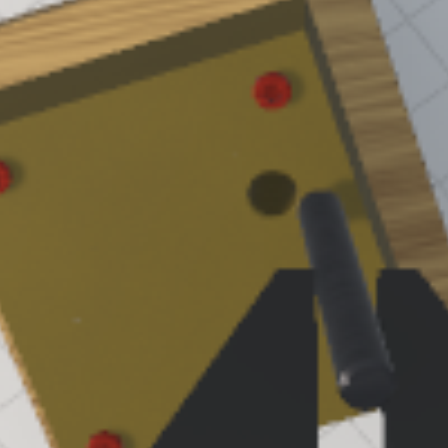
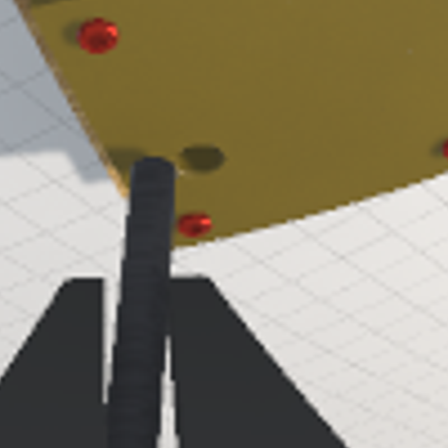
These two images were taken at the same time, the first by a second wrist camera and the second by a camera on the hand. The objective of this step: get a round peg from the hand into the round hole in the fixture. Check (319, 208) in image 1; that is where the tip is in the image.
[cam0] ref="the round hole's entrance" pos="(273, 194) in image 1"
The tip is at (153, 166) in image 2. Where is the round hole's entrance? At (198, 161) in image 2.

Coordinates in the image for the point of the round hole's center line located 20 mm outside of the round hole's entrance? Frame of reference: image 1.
(268, 270)
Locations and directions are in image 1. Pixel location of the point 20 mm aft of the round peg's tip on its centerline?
(340, 285)
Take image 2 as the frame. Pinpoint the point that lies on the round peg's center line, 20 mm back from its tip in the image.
(142, 306)
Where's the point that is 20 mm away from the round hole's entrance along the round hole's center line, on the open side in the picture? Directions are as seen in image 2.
(214, 297)
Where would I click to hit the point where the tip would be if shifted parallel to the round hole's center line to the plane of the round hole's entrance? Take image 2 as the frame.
(153, 157)
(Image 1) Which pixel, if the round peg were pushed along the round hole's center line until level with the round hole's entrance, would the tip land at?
(319, 203)
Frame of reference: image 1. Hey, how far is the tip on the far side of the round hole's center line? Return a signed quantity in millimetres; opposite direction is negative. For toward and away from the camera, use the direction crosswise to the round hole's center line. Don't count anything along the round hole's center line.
0.9
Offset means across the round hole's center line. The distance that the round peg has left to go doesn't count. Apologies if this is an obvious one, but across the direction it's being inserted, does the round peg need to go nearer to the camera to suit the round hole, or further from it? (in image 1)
nearer
